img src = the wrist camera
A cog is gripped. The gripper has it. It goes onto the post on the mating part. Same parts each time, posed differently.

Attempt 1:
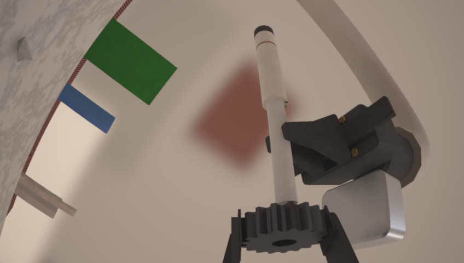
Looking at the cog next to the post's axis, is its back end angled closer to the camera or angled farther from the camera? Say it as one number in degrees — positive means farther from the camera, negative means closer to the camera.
-8
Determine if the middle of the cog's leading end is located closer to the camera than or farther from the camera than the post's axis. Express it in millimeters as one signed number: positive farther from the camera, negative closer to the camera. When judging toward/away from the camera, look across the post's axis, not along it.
-1.9
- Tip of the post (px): (286, 203)

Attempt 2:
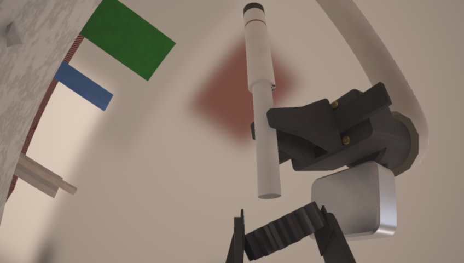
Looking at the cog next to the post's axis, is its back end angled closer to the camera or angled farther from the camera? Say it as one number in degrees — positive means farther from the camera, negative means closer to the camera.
5
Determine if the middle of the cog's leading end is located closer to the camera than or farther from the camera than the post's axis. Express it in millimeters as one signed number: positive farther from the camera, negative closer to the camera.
4.6
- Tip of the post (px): (269, 196)

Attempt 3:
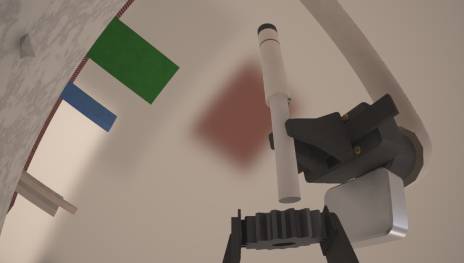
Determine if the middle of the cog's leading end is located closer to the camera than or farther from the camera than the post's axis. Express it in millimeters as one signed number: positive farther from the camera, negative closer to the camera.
-1.1
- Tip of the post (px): (289, 200)

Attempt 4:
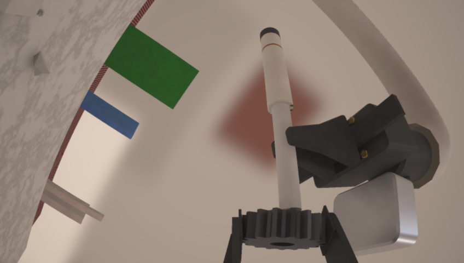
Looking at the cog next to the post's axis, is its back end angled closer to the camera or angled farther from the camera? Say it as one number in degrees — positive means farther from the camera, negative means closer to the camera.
-1
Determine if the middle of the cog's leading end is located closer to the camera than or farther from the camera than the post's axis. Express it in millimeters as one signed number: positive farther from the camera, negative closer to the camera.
-1.4
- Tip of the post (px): (290, 210)

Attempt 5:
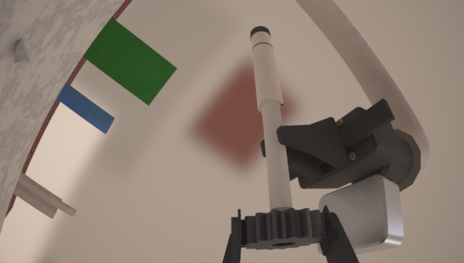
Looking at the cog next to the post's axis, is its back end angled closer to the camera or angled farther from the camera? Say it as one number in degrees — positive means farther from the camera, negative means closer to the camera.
0
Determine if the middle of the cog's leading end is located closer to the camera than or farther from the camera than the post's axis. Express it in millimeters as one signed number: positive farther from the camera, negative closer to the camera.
0.0
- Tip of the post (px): (281, 210)

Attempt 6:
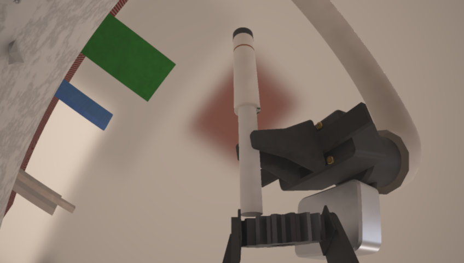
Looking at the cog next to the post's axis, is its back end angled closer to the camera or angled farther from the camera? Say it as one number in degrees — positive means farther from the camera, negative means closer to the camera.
4
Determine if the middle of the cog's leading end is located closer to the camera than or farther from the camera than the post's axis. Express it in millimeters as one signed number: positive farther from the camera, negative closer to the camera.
-1.5
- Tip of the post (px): (251, 214)

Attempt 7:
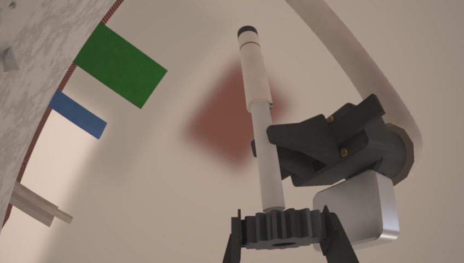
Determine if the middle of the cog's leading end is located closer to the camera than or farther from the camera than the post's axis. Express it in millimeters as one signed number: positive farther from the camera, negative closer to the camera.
0.7
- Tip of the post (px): (274, 209)

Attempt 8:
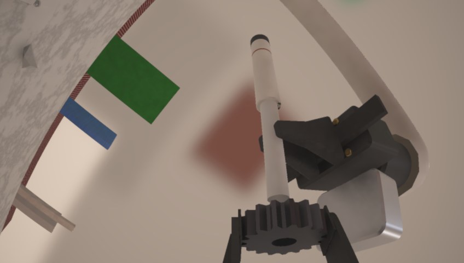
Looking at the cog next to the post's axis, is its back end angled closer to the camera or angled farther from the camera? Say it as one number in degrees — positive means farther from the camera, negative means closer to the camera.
-6
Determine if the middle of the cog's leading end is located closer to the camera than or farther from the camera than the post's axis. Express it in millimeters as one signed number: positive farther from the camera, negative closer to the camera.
1.4
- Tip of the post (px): (278, 199)
